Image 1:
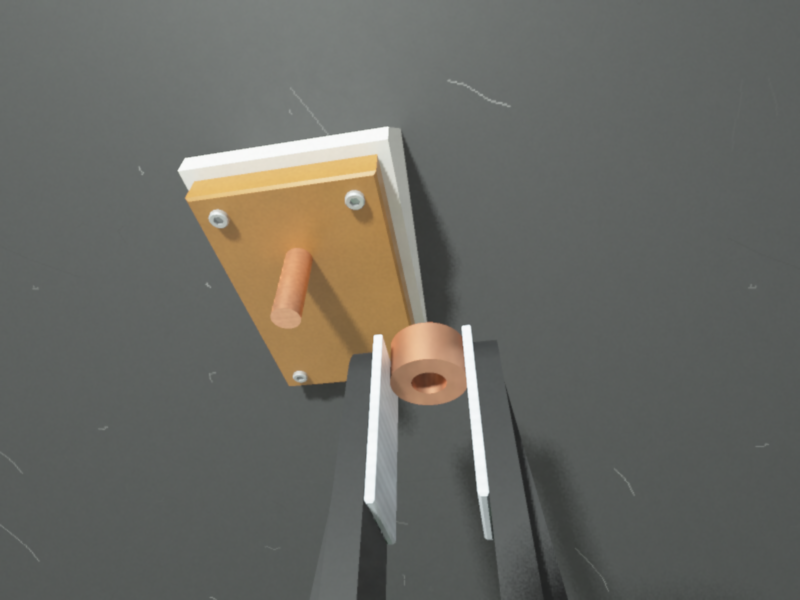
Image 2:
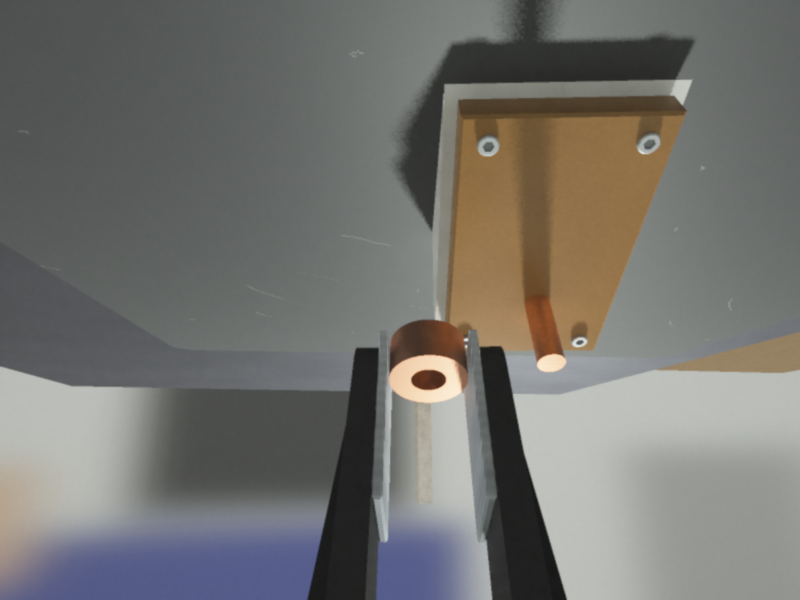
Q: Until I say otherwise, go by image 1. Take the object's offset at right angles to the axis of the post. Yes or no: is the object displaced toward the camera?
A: No

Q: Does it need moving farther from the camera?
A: No.

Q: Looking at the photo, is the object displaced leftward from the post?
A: No
